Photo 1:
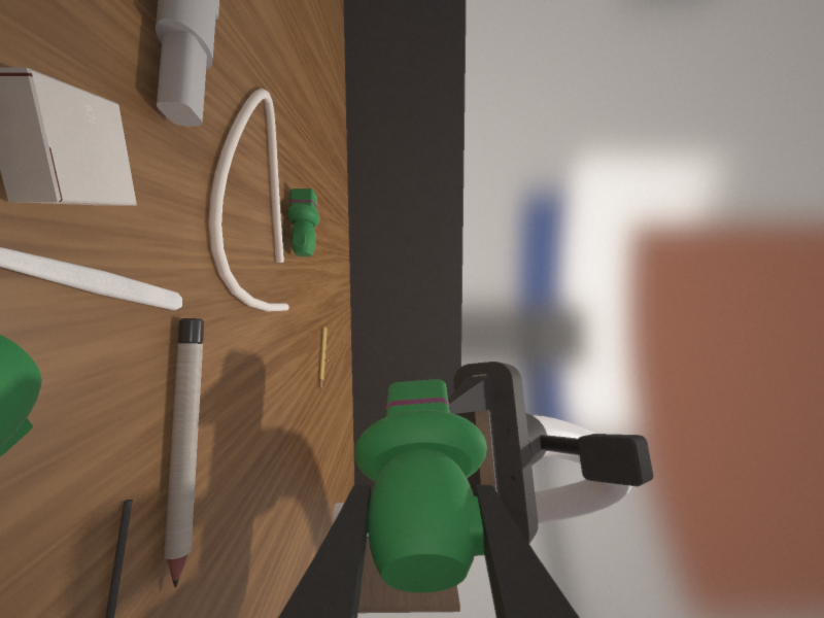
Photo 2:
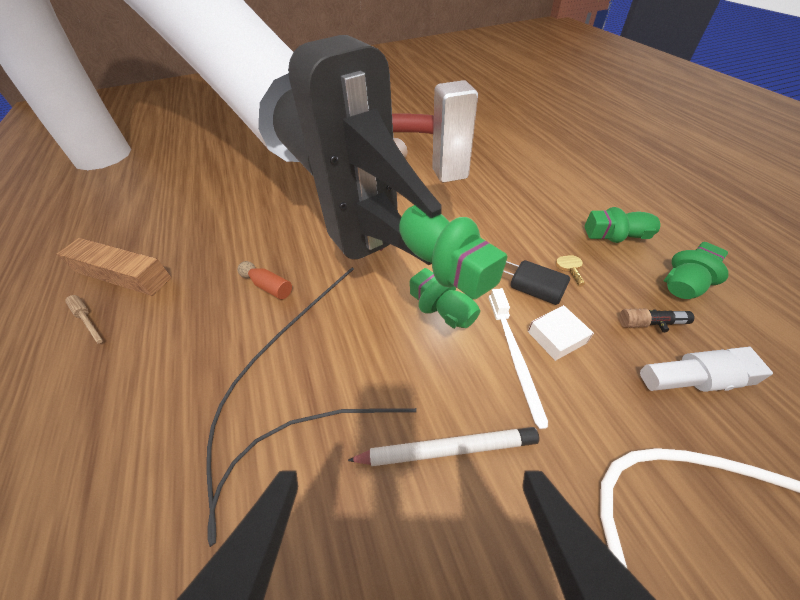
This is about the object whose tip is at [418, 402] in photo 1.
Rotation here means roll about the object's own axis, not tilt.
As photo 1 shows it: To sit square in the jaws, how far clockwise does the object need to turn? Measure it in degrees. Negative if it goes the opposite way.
+5.5
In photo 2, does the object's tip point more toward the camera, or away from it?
toward
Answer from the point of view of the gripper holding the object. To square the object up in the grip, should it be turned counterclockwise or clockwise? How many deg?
5.5 deg clockwise
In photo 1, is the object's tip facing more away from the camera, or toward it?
away
